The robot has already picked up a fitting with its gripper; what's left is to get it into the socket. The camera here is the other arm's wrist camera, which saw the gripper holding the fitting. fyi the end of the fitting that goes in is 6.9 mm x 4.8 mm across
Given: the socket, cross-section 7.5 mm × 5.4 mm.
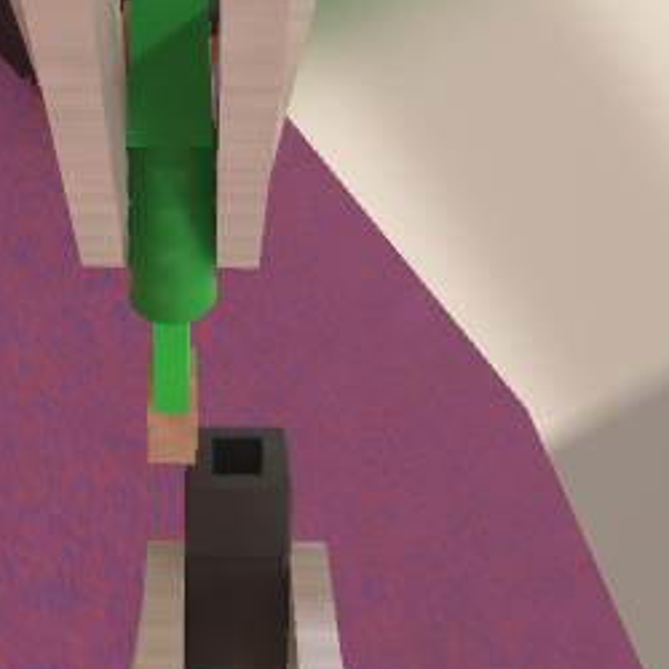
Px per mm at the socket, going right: 9.5

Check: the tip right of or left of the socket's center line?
Left
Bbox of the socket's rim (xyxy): [212, 437, 265, 475]

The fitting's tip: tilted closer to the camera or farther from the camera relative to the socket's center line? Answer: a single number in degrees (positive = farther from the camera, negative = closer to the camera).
0
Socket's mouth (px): [237, 456]
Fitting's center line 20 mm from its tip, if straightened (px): [172, 269]

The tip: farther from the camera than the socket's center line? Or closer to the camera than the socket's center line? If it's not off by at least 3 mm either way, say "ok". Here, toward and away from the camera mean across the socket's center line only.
ok
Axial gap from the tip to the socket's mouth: 1.3 mm
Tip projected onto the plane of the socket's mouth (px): [173, 457]
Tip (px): [173, 446]

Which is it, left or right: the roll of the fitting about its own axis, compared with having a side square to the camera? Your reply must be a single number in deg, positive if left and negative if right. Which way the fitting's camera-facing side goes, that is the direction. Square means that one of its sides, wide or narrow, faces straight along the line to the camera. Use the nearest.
2
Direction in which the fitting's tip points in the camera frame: [0.00, 0.94, 0.35]
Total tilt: 0°
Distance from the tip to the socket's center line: 6.8 mm
